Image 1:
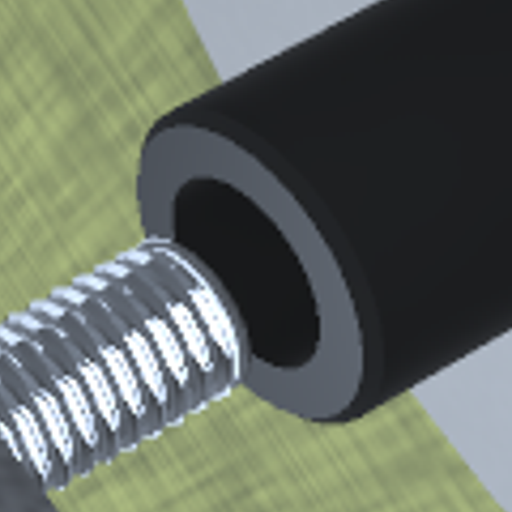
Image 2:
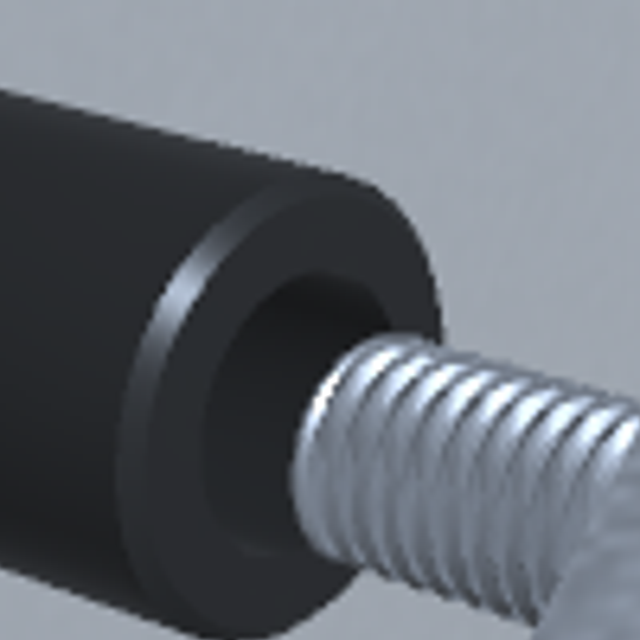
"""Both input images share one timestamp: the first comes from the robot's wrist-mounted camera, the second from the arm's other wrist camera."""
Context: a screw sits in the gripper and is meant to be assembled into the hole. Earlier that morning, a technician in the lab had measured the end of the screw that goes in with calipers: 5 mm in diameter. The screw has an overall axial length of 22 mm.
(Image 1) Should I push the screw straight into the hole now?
Yes. It's lined up and straight, so slide it straight in.
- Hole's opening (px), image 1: (243, 272)
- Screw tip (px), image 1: (196, 311)
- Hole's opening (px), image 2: (302, 413)
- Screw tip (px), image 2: (365, 446)
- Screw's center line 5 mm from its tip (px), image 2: (554, 504)
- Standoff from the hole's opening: 2.0 mm
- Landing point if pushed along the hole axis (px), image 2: (293, 424)
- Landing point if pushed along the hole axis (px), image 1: (251, 280)
